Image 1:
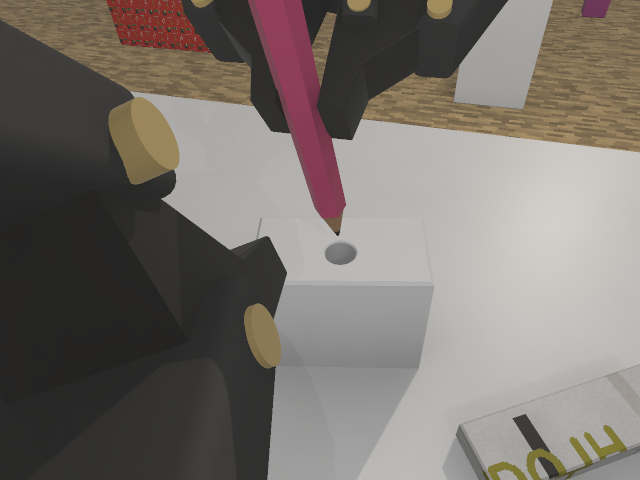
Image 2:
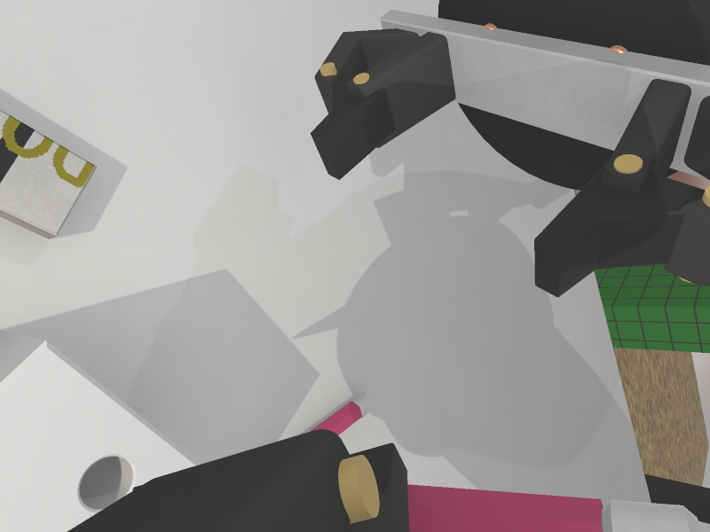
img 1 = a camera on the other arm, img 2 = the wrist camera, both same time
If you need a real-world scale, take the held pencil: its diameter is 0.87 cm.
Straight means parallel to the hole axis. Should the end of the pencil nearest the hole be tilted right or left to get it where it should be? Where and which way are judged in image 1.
left
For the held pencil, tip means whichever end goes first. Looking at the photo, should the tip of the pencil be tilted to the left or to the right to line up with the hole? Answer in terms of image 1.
To the left.
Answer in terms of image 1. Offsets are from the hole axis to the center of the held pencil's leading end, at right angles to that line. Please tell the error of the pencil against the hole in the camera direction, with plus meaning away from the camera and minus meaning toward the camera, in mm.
-2 mm
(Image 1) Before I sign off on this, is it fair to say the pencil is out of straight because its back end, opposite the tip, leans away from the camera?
No
